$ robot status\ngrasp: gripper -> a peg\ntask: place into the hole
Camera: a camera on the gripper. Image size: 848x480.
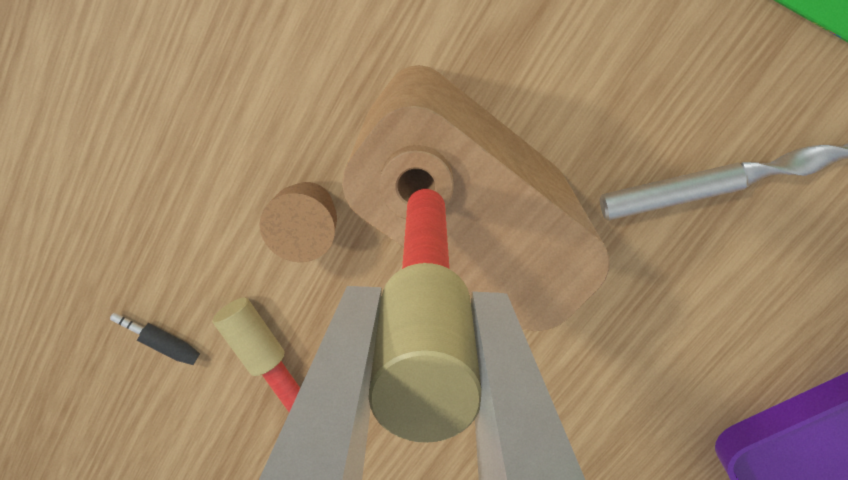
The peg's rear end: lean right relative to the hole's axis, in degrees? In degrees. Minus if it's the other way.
0.5
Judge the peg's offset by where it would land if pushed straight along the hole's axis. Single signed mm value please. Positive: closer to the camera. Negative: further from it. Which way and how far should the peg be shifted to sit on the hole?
3
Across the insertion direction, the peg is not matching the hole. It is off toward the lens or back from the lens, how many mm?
Back from the lens, 3 mm.
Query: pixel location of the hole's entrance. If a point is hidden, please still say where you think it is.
(416, 187)
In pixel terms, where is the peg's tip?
(426, 205)
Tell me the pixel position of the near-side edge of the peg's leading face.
(426, 190)
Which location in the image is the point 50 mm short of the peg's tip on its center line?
(425, 301)
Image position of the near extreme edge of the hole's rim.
(417, 169)
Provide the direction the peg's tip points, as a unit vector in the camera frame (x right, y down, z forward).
[0.01, -0.42, 0.91]
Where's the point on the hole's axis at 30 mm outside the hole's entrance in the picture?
(413, 232)
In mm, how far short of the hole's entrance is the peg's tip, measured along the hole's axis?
6 mm
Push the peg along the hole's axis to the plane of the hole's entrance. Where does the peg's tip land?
(426, 197)
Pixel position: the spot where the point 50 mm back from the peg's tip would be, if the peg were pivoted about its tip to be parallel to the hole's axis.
(423, 301)
